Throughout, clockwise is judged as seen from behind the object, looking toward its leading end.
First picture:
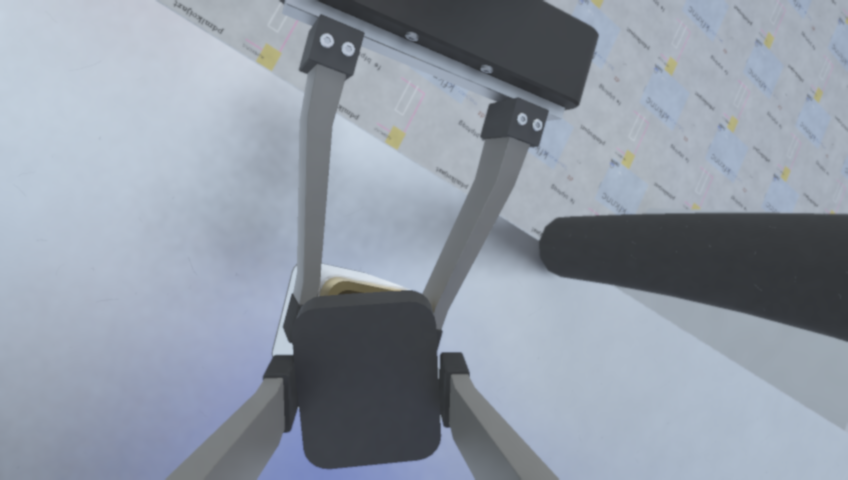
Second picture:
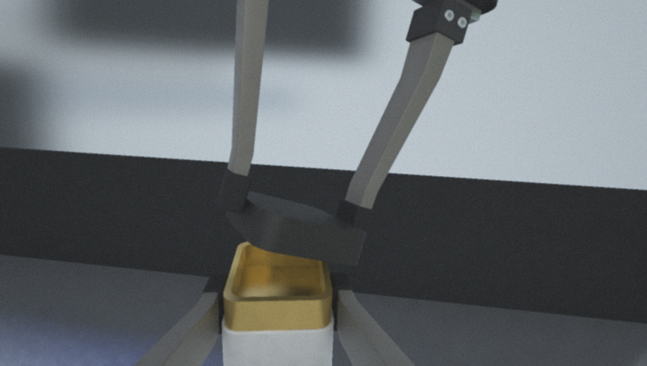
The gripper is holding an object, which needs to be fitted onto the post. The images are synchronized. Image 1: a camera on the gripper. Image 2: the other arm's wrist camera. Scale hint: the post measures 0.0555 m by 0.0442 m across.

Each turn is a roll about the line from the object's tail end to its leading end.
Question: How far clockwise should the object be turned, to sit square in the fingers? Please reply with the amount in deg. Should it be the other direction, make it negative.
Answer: 4
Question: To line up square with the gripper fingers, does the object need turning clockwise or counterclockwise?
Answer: clockwise
